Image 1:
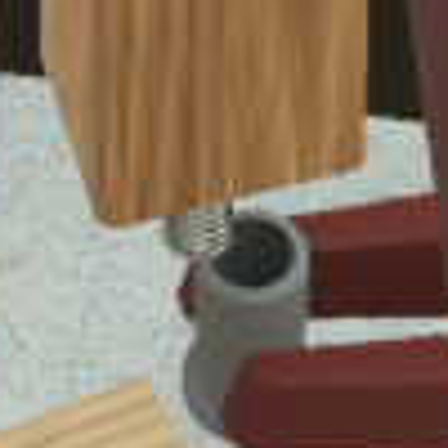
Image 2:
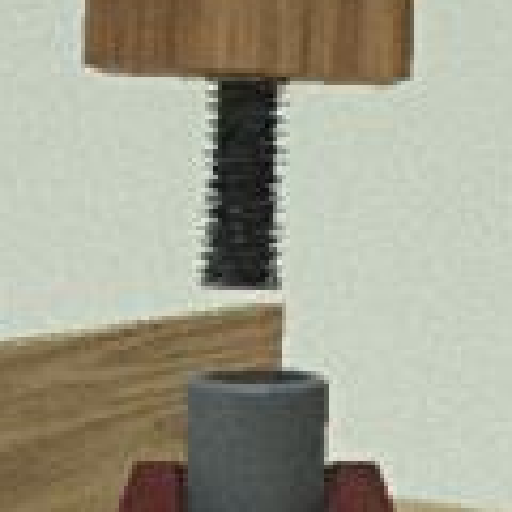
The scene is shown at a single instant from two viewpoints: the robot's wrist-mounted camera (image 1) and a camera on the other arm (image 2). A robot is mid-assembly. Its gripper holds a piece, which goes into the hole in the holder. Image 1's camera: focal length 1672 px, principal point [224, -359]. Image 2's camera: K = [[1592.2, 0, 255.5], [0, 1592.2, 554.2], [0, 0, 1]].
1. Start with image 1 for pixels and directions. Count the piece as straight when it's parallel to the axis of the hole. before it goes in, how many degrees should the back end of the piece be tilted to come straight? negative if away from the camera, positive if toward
+3°
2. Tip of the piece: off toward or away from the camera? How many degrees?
Toward, 3°
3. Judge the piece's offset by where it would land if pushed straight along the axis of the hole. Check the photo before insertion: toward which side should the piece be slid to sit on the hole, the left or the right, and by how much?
The right, 5.9 mm
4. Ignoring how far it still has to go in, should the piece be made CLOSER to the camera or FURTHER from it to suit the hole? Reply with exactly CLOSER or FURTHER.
FURTHER
